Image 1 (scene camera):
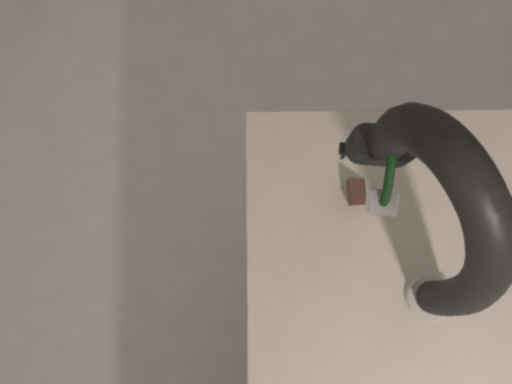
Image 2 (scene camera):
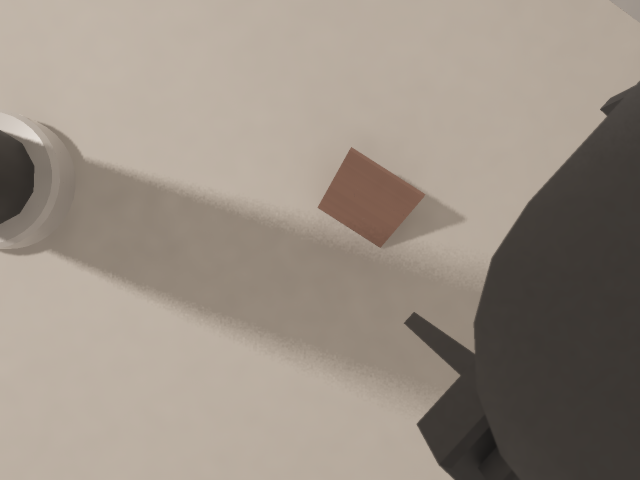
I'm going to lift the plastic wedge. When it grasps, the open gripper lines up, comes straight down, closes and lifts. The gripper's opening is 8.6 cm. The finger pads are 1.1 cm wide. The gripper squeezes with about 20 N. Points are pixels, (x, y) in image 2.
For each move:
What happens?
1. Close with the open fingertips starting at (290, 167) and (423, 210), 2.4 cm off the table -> It's held firmly, and lifts cleanly.
